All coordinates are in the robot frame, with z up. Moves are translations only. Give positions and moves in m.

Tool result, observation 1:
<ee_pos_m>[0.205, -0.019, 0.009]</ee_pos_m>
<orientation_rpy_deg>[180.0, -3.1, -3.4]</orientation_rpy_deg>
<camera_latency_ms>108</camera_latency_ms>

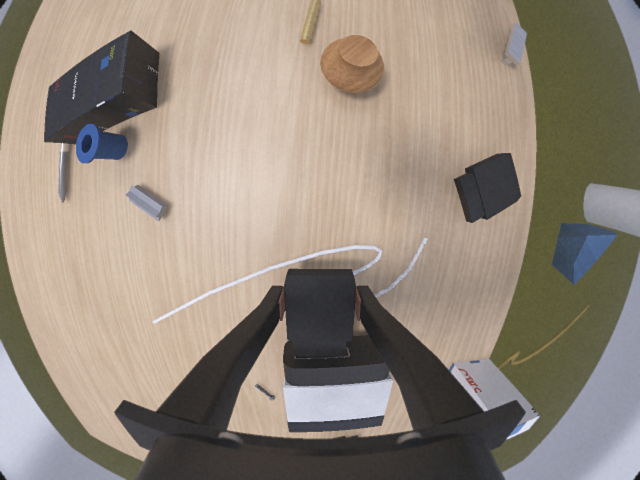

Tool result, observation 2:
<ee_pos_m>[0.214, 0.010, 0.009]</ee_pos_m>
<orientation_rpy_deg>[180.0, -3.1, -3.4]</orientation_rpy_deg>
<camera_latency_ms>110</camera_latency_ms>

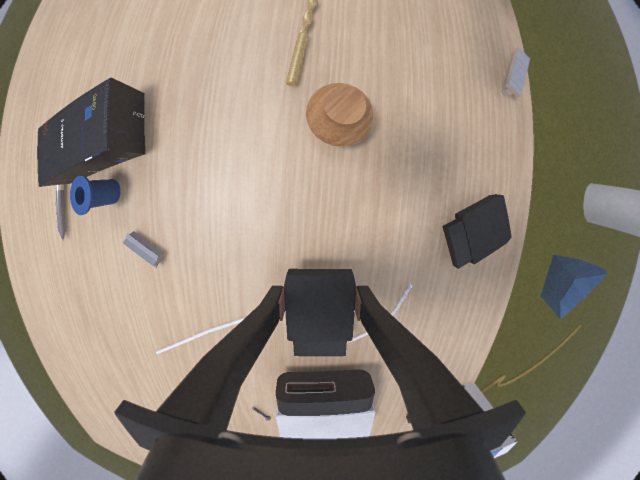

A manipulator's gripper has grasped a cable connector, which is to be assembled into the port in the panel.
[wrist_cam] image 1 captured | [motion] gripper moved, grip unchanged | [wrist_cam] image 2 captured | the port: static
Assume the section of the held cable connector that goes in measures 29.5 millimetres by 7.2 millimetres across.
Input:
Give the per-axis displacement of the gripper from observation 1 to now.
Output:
[0.009, 0.029, 0.000]

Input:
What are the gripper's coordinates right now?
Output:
[0.214, 0.010, 0.009]
